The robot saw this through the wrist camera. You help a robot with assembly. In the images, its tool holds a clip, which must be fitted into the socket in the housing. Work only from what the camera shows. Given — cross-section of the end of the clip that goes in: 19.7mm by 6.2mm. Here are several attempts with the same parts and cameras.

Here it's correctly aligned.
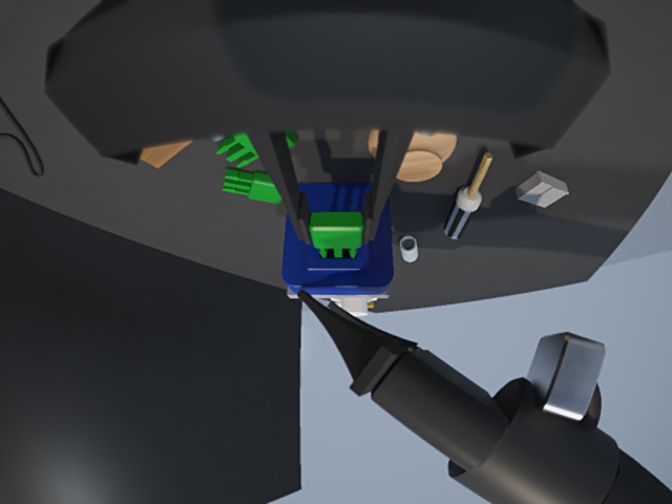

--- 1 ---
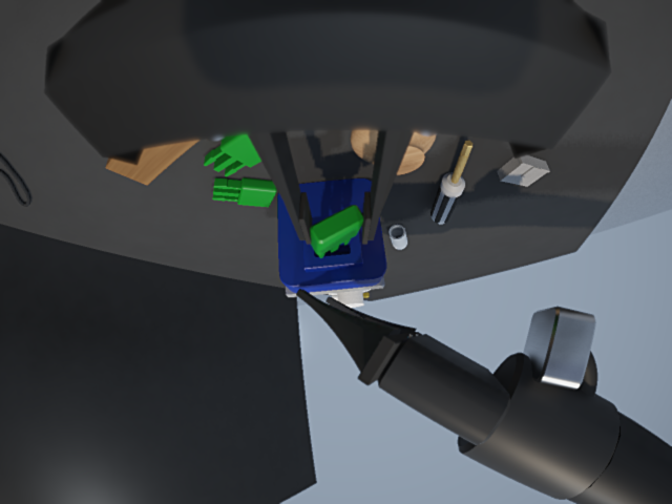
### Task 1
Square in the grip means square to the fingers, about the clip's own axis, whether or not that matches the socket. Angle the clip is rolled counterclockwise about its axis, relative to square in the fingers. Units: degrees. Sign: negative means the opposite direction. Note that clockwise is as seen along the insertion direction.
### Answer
+31

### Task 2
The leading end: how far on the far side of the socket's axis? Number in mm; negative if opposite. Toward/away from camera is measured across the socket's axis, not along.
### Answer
+0.1

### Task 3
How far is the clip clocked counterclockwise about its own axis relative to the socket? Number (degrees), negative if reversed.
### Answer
+25

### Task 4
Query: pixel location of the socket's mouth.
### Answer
[332, 249]

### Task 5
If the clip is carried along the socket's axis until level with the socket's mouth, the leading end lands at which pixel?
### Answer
[332, 249]

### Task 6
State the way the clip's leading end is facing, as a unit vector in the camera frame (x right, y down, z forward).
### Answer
[-0.12, 0.22, 0.97]

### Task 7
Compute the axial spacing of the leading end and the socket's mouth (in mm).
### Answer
5.3
